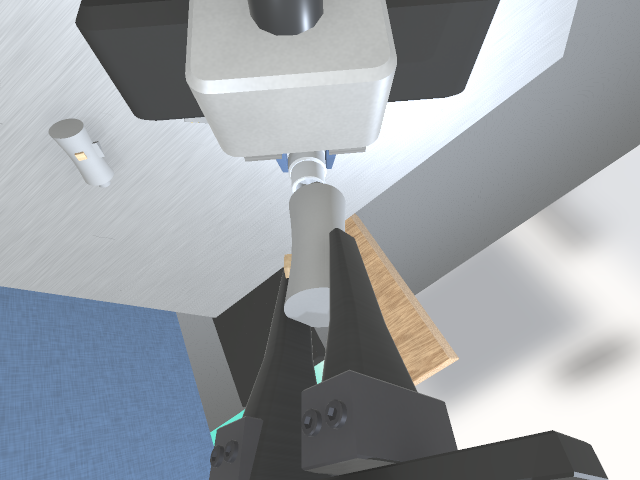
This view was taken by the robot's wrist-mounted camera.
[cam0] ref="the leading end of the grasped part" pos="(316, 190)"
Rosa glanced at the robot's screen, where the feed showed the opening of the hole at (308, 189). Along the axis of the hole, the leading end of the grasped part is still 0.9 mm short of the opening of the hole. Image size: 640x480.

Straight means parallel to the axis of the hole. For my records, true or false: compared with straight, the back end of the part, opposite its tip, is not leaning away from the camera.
True
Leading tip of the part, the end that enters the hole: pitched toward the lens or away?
Away
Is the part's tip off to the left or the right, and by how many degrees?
The right, 2.1°
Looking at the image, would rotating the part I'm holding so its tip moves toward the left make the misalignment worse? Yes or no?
No
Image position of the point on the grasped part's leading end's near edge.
(316, 181)
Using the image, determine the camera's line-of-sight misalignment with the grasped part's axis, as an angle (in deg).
38.8
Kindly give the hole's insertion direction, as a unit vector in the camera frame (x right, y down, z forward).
[-0.07, -0.78, 0.62]
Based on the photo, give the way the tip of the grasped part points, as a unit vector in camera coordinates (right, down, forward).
[-0.03, -0.73, 0.68]
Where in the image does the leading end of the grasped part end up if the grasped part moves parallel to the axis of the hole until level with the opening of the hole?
(316, 189)
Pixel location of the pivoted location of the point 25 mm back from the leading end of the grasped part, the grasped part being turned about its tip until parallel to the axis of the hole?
(320, 226)
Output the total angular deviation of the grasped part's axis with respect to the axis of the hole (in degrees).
5.1
